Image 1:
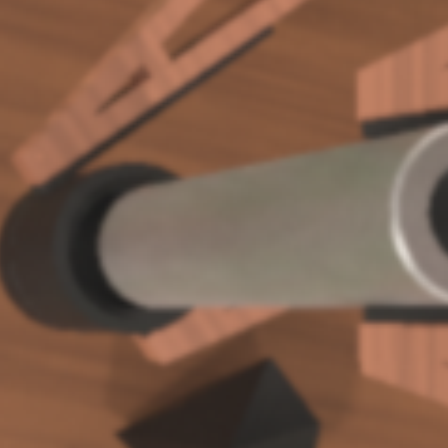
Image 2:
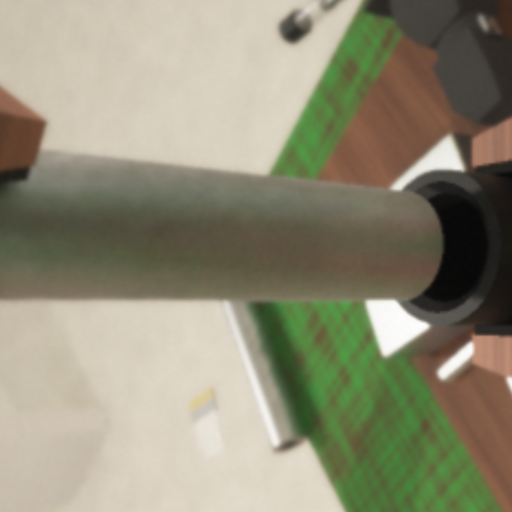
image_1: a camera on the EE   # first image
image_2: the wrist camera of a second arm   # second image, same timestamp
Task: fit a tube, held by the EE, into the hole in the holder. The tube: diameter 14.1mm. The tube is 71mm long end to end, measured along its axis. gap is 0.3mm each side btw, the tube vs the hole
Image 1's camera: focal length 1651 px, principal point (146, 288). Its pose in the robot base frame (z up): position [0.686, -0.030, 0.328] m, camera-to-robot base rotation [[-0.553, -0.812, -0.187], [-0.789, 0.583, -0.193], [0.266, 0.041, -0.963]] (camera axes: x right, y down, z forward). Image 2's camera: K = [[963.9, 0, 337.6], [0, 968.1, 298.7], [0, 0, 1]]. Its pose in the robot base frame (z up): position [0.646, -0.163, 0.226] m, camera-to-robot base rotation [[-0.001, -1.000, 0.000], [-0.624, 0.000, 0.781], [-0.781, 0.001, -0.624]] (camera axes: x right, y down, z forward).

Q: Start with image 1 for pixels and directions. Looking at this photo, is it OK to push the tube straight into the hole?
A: Yes. It's lined up and straight, so slide it straight in.
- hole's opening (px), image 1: (136, 247)
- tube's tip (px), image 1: (157, 246)
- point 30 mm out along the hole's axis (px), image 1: (231, 237)
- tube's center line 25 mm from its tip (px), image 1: (240, 237)
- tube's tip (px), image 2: (400, 245)
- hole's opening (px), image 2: (437, 247)
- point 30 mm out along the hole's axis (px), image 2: (262, 237)
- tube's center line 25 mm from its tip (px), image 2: (247, 237)
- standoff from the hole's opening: 7 mm
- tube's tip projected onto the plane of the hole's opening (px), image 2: (437, 248)
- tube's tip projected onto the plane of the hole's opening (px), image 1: (136, 248)
